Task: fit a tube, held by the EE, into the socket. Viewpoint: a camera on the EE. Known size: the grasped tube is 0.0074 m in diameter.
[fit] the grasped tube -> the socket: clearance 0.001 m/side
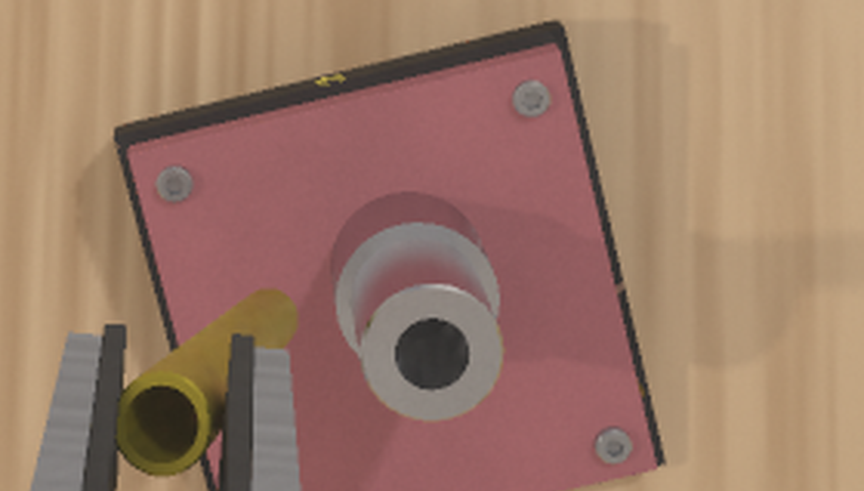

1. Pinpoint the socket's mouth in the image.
(432, 354)
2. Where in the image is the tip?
(268, 318)
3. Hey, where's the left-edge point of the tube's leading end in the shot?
(239, 323)
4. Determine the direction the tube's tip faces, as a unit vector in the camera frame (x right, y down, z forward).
[0.13, 0.18, 0.98]
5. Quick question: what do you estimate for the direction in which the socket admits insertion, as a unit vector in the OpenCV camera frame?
[0.02, -0.13, 0.99]
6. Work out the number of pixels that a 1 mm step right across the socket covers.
8.1
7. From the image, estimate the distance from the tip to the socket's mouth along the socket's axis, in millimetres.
1.3 mm
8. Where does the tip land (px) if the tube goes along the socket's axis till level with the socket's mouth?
(268, 314)
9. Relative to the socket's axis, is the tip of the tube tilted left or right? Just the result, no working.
right
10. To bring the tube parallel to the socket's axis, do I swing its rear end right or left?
right
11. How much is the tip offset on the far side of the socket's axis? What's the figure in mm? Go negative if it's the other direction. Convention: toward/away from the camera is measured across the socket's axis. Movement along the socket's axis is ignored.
-8.4
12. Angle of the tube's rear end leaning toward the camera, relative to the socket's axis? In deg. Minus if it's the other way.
18
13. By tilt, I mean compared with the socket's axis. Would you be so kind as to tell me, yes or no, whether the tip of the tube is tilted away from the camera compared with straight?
Yes
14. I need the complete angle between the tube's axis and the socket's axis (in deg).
19°
